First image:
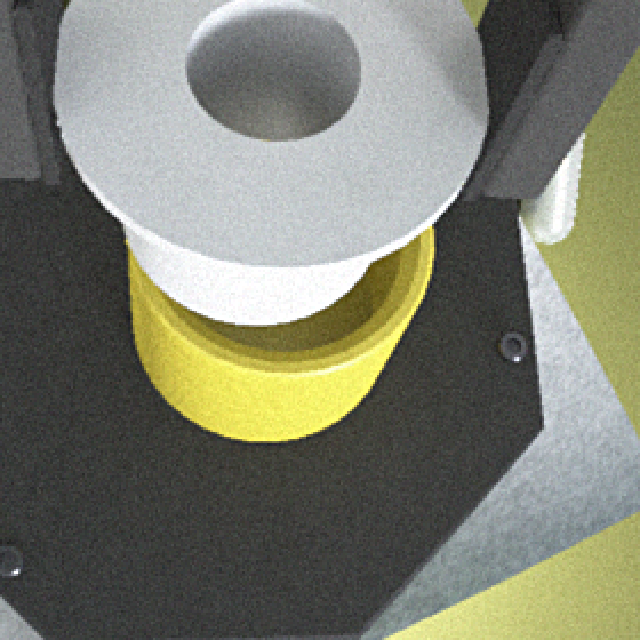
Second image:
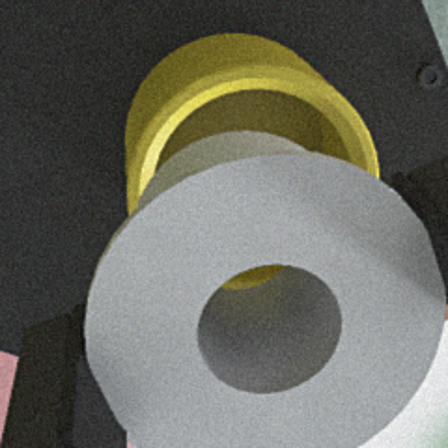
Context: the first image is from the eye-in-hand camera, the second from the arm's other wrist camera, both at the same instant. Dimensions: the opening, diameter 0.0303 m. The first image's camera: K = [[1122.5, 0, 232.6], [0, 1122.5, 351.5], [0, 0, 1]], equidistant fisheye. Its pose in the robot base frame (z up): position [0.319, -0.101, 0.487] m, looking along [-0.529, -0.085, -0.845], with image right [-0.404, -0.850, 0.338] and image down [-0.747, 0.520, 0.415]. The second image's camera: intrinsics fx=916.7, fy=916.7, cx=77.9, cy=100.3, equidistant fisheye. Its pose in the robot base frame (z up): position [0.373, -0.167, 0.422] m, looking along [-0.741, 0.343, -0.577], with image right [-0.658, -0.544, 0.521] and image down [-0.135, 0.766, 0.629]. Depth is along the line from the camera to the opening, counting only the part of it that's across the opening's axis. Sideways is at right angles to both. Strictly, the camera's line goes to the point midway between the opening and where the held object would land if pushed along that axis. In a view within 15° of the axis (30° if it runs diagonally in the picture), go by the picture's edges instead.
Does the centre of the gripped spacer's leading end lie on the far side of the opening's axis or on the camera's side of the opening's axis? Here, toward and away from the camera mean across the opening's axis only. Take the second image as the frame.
Far side
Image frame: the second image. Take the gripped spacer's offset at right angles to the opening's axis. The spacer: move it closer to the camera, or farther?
Closer
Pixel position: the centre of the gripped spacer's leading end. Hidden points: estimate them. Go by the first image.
(253, 200)
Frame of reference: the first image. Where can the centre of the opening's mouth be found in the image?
(282, 229)
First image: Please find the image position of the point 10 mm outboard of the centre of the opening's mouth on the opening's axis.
(291, 191)
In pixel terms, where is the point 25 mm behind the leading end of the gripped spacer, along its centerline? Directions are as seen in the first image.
(271, 82)
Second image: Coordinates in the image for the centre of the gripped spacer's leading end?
(239, 236)
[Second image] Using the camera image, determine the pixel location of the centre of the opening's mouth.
(255, 192)
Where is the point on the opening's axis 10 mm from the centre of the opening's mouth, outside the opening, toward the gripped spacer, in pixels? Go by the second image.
(266, 216)
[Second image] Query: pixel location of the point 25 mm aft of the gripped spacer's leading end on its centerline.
(266, 319)
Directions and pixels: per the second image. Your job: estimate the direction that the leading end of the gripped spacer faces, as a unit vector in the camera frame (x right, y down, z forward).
[0.04, -0.23, 0.97]
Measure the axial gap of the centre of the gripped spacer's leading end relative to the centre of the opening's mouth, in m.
0.0099 m
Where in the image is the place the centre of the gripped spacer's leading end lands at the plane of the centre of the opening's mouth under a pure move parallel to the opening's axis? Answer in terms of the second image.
(231, 211)
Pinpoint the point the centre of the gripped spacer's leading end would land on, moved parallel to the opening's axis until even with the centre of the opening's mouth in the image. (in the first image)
(246, 237)
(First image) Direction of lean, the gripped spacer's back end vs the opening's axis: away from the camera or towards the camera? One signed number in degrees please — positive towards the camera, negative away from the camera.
1
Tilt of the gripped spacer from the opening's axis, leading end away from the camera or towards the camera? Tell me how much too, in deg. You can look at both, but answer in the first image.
Away, 1°
